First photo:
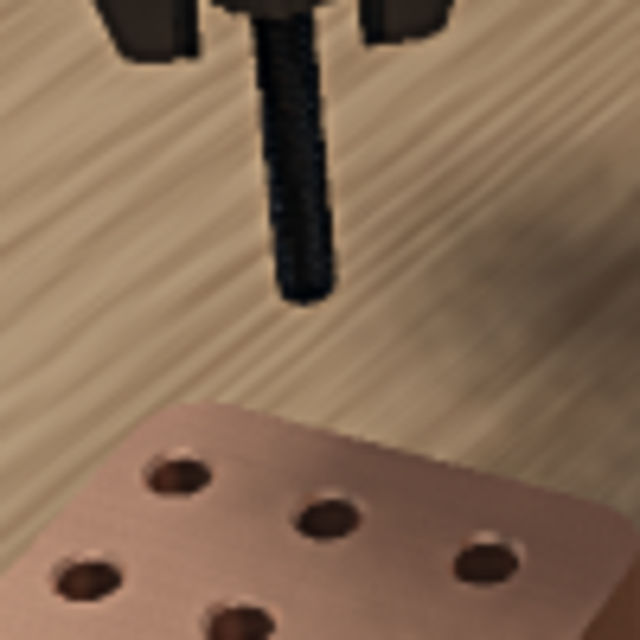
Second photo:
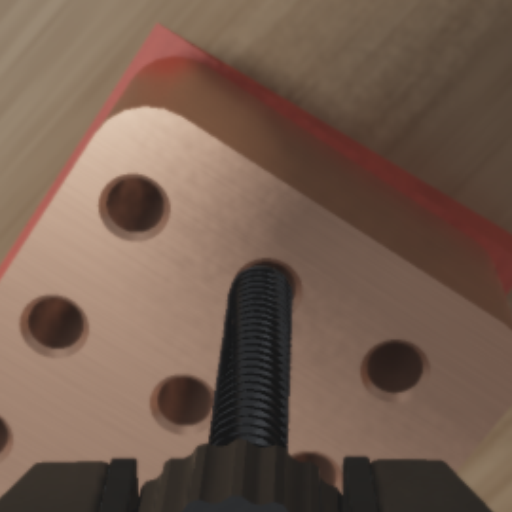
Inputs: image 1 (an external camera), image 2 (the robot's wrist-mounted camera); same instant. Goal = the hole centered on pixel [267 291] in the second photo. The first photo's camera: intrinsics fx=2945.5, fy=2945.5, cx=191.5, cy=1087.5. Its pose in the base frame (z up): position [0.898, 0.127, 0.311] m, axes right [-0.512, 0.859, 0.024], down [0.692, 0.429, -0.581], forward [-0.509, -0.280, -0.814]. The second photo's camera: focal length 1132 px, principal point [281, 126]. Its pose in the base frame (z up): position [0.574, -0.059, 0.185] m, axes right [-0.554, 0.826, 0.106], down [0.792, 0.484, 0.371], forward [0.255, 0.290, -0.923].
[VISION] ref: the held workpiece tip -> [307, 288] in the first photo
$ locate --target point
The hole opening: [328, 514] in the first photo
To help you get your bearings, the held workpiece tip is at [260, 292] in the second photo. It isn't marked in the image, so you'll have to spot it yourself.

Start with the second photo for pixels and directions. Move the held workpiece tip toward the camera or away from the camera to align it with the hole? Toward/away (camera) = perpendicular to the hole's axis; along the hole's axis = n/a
away
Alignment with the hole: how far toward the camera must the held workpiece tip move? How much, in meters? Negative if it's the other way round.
-0.0122
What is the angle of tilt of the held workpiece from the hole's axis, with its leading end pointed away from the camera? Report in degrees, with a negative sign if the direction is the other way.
-2.5
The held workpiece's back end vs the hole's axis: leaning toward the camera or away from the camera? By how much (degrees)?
away, 2.5 degrees
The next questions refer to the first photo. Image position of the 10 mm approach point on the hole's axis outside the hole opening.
[321, 453]
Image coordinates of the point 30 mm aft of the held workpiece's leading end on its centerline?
[288, 82]
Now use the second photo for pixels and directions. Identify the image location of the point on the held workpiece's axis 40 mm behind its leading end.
[243, 500]
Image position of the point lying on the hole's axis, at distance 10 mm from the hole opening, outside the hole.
[263, 321]
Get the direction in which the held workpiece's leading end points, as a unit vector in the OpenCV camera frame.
[0.02, -0.33, 0.94]
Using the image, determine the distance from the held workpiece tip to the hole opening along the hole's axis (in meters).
0.0268 m
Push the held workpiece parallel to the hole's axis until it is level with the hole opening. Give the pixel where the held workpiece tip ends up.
[270, 214]
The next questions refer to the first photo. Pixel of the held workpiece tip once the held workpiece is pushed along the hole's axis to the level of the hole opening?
[325, 457]
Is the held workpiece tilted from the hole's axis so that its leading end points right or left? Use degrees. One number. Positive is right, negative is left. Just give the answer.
-0.8
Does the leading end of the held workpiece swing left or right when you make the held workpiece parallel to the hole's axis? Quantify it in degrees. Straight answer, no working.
right, 0.8 degrees
